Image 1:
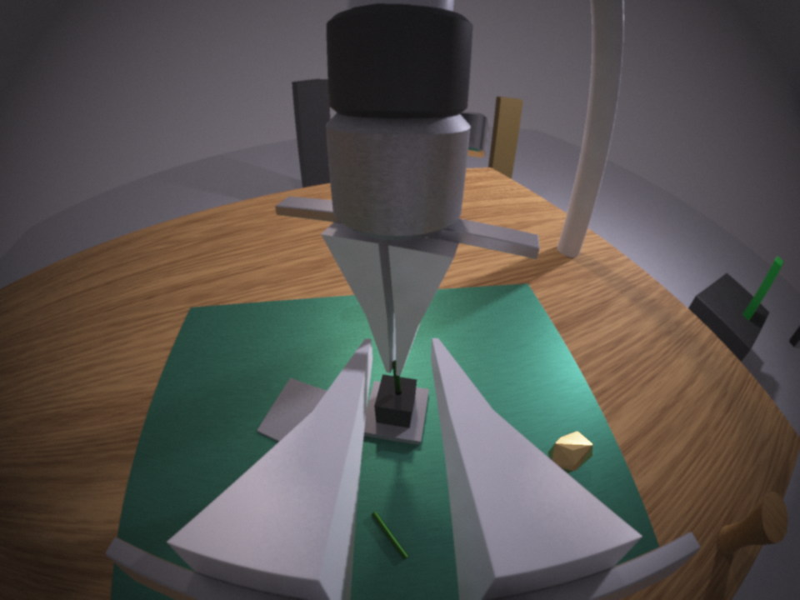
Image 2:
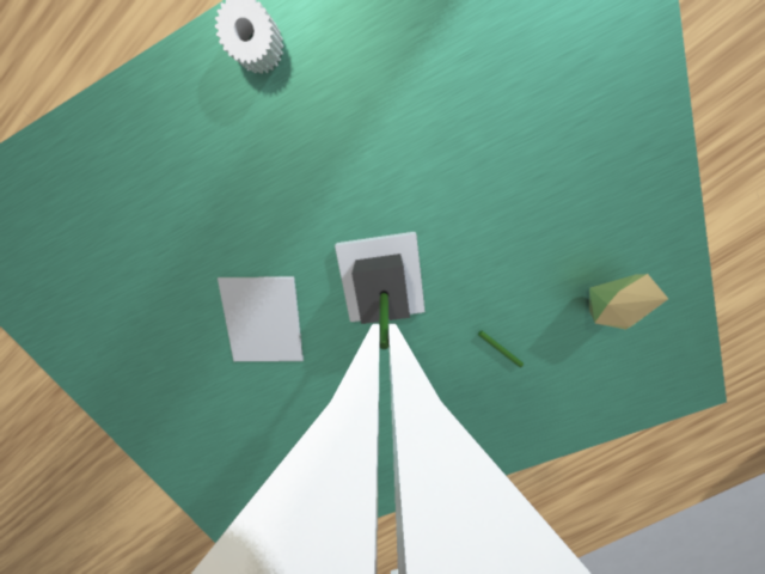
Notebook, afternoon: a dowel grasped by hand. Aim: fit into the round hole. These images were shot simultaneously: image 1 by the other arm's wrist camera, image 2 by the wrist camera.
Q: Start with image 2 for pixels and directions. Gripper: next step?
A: Swing the dowel's rear end 8 degrees closer to the camera, pivoting on its tip. Then guide it straight in.
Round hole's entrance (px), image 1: (398, 392)
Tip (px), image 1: (397, 390)
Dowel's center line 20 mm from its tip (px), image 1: (396, 378)
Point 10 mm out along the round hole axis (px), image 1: (398, 385)
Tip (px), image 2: (383, 296)
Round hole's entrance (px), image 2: (384, 295)
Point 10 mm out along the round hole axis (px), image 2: (384, 302)
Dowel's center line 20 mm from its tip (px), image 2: (383, 317)
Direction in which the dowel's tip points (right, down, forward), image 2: [0.00, -0.47, 0.88]
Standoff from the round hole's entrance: 3 mm
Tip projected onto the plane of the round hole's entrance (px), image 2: (383, 295)
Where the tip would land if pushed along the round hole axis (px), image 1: (397, 392)
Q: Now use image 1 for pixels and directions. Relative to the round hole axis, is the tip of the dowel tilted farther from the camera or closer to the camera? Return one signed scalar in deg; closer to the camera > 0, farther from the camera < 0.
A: -8
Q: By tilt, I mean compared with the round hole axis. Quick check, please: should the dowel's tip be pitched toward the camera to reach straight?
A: Yes
